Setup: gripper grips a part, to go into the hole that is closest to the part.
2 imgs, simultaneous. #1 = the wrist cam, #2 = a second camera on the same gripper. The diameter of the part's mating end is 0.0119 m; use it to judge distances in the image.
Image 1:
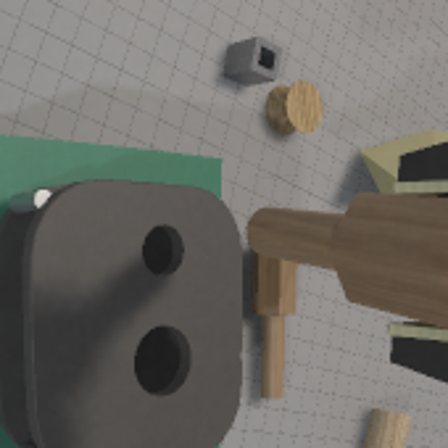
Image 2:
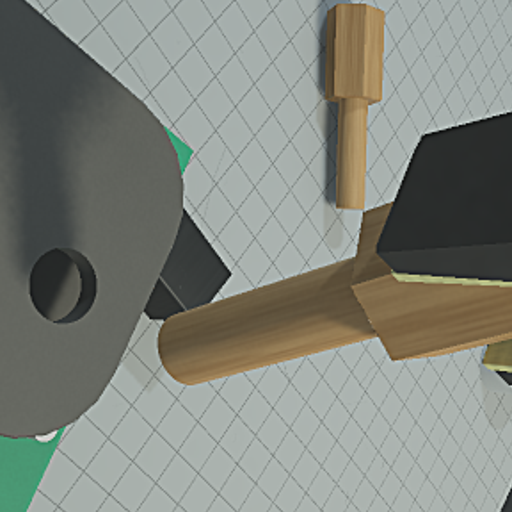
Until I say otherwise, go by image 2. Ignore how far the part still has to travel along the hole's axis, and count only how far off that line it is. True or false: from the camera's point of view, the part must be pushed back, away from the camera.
False
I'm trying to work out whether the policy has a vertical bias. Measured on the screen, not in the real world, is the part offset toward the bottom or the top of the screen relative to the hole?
Bottom
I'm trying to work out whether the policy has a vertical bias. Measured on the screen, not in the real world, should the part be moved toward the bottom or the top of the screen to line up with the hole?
Top
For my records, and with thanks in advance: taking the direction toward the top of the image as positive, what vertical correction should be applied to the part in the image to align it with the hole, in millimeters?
+8.9 mm
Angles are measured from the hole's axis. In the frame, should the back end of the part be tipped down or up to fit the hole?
down
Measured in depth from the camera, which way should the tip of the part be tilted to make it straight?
Away from the camera
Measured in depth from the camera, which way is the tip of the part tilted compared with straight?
Toward the camera
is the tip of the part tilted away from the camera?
no
